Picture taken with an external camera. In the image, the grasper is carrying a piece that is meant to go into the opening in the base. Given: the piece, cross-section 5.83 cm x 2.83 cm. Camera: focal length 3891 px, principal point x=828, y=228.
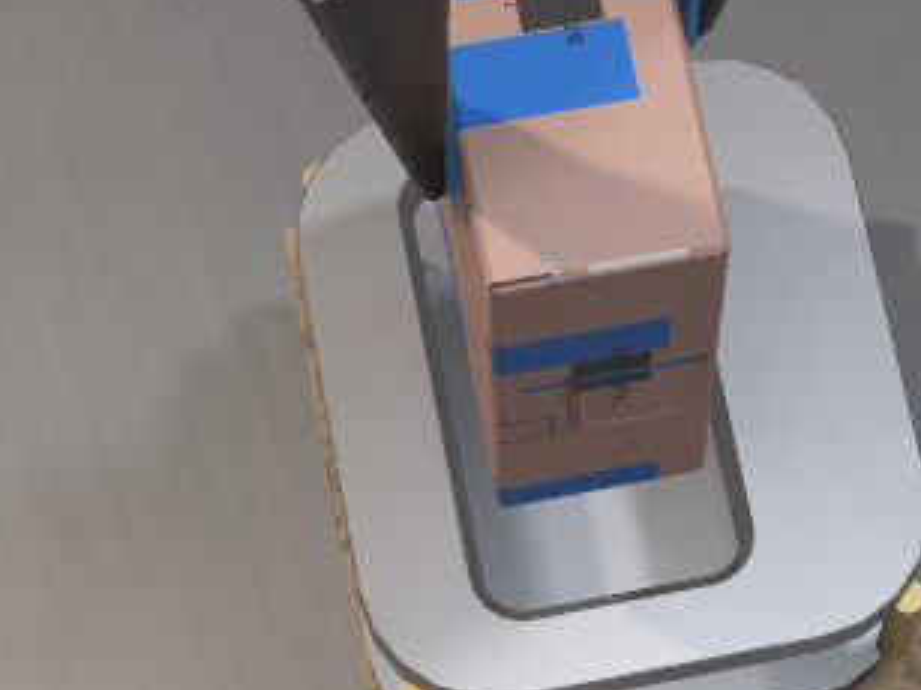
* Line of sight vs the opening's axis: 19 deg
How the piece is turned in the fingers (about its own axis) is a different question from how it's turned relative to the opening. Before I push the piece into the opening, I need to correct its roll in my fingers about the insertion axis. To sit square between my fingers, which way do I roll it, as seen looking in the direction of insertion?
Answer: Counterclockwise
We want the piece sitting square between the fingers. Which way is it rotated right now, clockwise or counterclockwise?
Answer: Right now it's rotated clockwise, by 23°.
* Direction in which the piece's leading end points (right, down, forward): [-0.07, 0.36, 0.93]
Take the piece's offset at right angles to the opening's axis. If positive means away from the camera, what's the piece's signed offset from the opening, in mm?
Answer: +2.8 mm
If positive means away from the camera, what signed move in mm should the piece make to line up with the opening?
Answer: -2.8 mm
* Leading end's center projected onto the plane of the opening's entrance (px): x=560, y=348
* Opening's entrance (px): x=573, y=367
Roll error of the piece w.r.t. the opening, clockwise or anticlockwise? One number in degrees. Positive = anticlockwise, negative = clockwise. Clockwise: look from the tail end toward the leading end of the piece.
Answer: 0
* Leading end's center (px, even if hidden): x=560, y=290
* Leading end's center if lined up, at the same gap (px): x=574, y=309
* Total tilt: 0 deg
